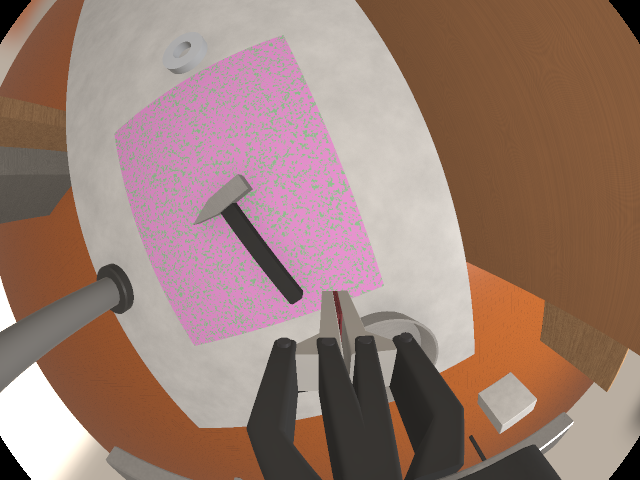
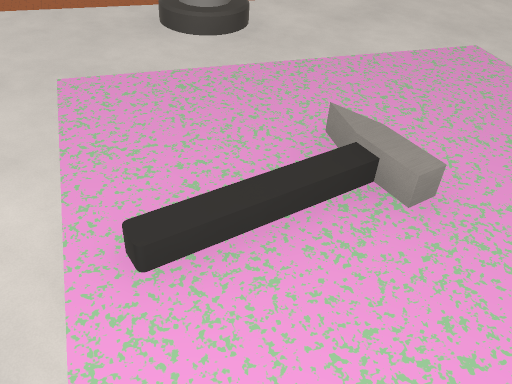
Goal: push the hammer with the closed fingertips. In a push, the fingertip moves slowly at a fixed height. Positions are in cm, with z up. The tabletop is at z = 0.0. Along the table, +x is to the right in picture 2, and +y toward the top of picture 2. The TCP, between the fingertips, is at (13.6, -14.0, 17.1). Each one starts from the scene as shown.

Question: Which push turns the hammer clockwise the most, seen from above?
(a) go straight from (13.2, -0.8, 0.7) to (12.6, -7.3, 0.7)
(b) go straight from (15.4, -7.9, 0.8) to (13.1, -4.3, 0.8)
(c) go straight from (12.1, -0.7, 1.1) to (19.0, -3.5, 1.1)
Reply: (b)

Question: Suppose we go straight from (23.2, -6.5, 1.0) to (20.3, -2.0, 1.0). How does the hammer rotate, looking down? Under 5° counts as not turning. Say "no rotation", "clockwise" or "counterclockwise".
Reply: counterclockwise

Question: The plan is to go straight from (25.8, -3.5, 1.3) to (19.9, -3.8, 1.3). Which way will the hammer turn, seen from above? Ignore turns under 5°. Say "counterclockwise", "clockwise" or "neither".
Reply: clockwise

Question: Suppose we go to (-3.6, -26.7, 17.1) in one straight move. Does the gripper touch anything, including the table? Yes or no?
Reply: No

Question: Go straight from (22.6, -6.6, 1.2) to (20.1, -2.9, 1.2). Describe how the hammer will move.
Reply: It slides along with almost no turn.

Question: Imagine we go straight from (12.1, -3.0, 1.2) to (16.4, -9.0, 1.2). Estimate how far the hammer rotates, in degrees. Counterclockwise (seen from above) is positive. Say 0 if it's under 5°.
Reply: 43

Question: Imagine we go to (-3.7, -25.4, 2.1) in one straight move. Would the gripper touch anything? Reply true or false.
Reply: false

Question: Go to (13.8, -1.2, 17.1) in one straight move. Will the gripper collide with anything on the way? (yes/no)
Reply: no
